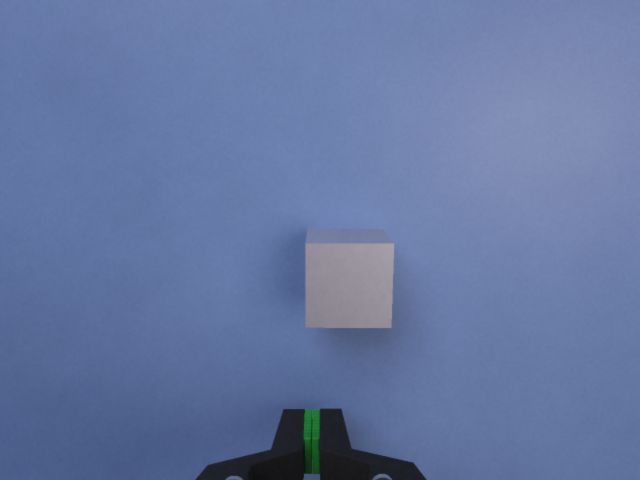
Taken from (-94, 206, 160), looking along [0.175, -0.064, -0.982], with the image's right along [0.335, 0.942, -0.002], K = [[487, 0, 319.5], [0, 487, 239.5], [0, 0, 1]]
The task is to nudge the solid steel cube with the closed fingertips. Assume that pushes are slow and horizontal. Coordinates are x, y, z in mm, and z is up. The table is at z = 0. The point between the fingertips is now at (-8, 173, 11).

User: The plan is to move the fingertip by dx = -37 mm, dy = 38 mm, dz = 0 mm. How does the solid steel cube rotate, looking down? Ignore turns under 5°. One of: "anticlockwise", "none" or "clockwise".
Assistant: anticlockwise

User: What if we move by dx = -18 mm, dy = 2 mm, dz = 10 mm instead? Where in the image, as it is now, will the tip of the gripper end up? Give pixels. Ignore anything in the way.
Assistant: (298, 392)

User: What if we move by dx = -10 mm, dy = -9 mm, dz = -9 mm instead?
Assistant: (279, 392)
